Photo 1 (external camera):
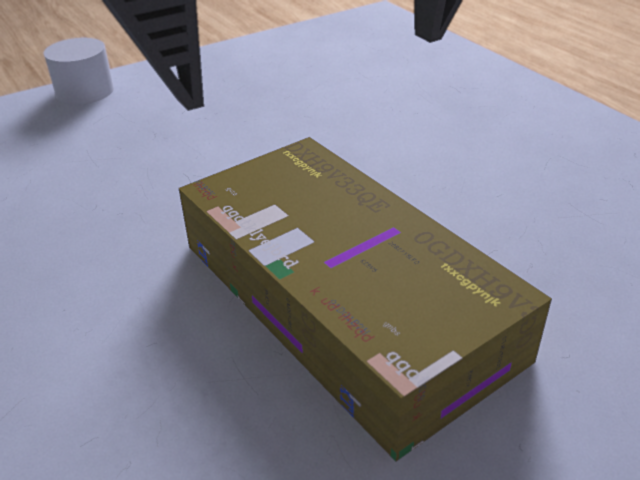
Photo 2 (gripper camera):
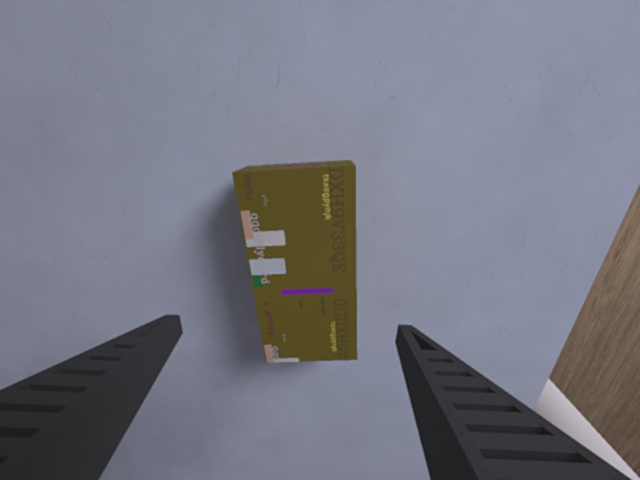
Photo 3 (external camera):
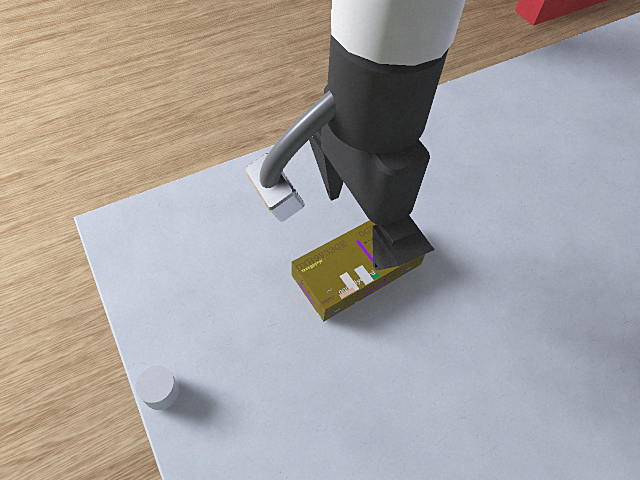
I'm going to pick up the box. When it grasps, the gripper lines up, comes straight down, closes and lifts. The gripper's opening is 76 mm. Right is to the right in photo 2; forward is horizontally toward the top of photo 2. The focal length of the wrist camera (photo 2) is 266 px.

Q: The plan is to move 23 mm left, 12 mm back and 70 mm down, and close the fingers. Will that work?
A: No.
